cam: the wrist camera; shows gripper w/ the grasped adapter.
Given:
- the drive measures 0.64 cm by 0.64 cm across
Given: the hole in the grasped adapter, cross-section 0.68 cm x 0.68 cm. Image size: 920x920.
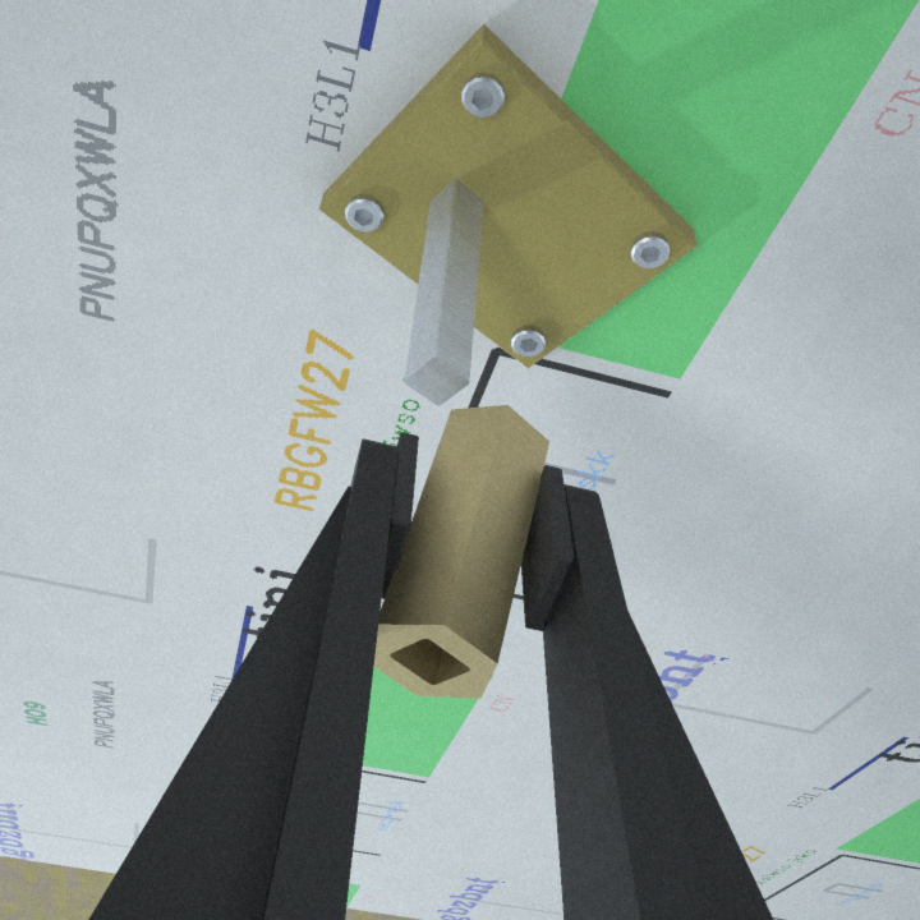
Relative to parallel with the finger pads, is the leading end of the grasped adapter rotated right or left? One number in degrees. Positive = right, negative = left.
9
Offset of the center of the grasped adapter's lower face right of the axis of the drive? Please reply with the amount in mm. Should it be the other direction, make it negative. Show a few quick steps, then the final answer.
Leading end at (493, 443), drive at (436, 382)
Gap along the axis ≈ 3.7 mm
Pushed straight on, it lands at (494, 424)
Its miss has a component of 61.4 px right
Scale that way ≈ 7.49 px/mm
Offset = 61.4 / 7.49 = 8.2 mm
Final answer: 8.2
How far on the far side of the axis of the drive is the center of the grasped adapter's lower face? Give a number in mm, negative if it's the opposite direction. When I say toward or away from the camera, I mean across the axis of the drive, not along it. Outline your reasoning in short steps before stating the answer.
Leading end at (493, 443), drive at (436, 382)
Gap along the axis ≈ 3.7 mm
Pushed straight on, it lands at (494, 424)
Its miss has a component of 36.9 px away from the camera
Scale that way ≈ 5.34 px/mm
Offset = 36.9 / 5.34 = 6.9 mm
Final answer: 6.9
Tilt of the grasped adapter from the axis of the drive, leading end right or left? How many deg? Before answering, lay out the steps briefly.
Leading end at (493, 443)
30 mm back along its center line: (440, 627)
If it were straight, that would be at (483, 638)
The difference has a component of 44.8 px left
At about 8.93 px/mm, that's 44.8 / 8.93 = 5.0 mm
Its rear end leans asin(5.0 / 30) = 10° that way, so its leading end points right
Final answer: Right, 10 degrees
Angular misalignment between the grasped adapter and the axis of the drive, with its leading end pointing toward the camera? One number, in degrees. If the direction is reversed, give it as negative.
-2
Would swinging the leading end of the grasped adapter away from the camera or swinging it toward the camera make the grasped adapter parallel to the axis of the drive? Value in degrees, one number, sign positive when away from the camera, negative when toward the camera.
-2
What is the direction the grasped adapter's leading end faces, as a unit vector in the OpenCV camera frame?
[0.22, -0.69, 0.68]
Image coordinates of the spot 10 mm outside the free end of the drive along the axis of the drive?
(430, 437)
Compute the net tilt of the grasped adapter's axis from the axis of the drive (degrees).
10 degrees
